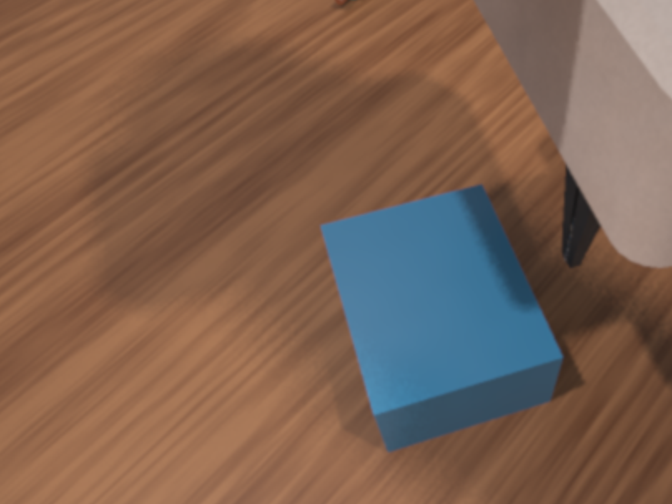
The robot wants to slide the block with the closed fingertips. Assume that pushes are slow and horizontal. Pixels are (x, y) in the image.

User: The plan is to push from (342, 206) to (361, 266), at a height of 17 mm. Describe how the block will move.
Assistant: It slides, and turns counterclockwise by about 10° (seen from above).

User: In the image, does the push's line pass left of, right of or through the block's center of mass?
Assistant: Left of it

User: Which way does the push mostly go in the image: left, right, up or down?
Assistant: down
